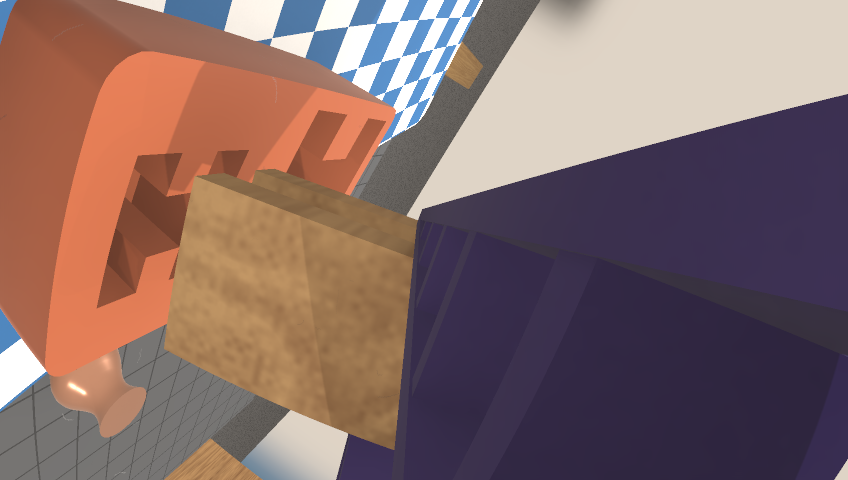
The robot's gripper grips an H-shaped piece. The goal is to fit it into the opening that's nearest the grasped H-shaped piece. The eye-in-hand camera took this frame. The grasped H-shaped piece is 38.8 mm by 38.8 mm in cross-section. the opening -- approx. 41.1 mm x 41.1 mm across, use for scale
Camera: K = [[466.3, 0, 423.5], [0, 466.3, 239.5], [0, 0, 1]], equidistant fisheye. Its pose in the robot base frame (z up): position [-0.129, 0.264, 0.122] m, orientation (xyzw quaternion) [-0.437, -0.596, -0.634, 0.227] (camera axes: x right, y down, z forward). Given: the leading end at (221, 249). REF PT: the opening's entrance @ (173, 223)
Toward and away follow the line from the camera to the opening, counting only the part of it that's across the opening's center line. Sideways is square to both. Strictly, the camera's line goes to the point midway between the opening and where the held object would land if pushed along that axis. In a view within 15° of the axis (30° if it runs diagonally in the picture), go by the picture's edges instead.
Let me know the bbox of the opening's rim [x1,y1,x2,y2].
[97, 150, 246, 303]
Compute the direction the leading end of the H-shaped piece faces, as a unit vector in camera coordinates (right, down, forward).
[-0.94, -0.34, 0.03]
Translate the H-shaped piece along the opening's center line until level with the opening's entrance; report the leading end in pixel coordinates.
(178, 213)
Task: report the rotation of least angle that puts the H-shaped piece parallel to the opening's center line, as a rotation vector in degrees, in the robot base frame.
[7, 12, 0]
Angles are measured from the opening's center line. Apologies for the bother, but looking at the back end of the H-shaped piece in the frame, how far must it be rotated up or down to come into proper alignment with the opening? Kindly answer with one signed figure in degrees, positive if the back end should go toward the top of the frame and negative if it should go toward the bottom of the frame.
-14°
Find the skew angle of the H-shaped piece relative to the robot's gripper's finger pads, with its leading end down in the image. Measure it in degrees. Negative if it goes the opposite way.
0
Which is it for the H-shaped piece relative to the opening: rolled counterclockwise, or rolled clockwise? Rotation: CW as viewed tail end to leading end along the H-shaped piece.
Clockwise
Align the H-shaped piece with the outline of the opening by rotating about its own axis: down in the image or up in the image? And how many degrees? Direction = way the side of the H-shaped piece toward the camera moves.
4° down
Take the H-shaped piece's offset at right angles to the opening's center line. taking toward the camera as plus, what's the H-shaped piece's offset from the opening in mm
+1.2 mm
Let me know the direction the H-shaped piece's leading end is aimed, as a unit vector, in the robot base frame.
[0.22, -0.12, -0.97]
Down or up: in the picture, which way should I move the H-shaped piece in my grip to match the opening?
down
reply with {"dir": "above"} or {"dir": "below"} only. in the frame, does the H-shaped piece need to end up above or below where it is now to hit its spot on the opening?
{"dir": "below"}
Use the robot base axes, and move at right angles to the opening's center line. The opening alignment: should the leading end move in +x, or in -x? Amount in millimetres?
3.0 mm +x
